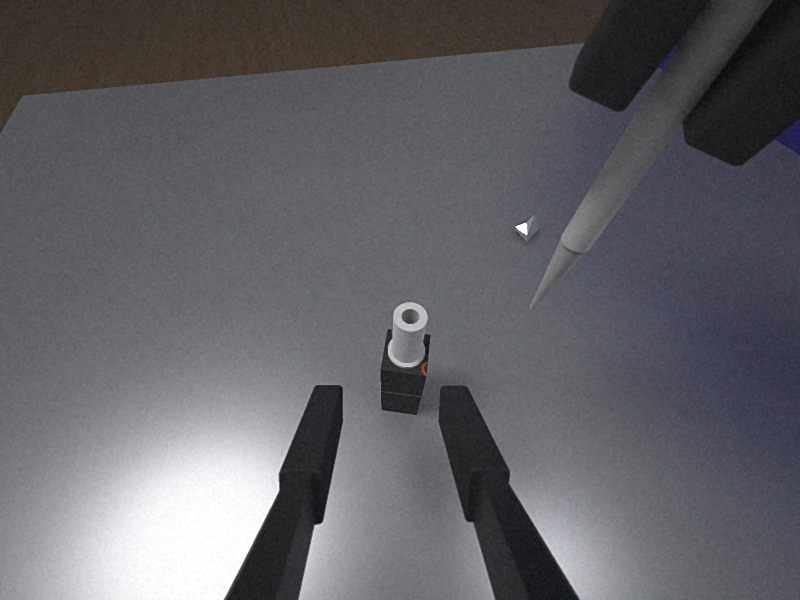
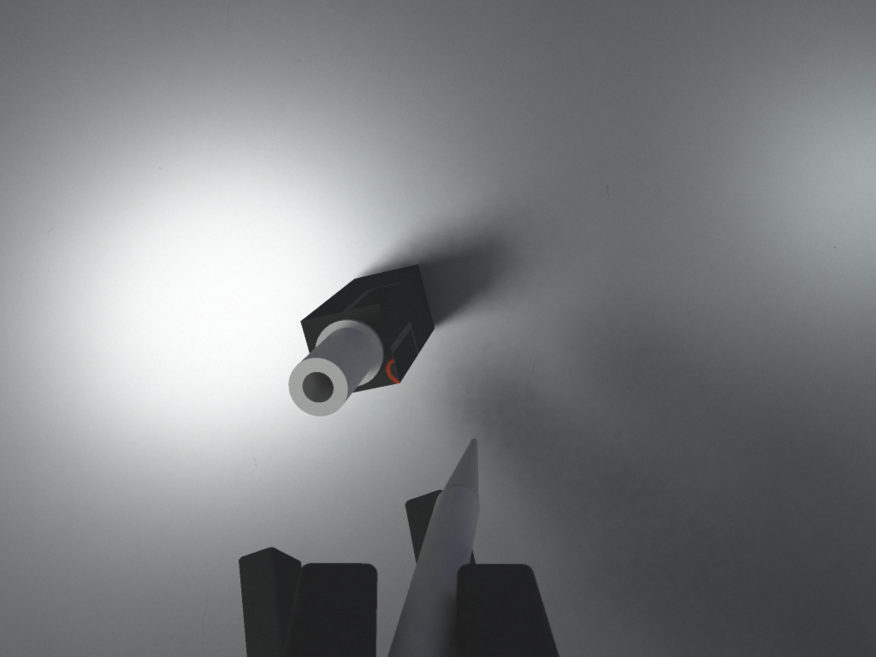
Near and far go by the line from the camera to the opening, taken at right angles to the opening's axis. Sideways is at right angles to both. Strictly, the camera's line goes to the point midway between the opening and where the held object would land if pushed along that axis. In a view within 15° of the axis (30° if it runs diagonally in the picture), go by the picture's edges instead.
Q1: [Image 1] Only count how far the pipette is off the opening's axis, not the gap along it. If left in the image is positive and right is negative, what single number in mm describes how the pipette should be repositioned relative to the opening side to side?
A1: +40.2 mm

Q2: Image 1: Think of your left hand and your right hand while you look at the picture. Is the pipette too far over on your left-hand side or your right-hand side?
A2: It's too far over on the right-hand side.

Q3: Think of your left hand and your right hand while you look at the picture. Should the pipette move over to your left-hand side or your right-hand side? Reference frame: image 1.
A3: It should move over to the left-hand side.
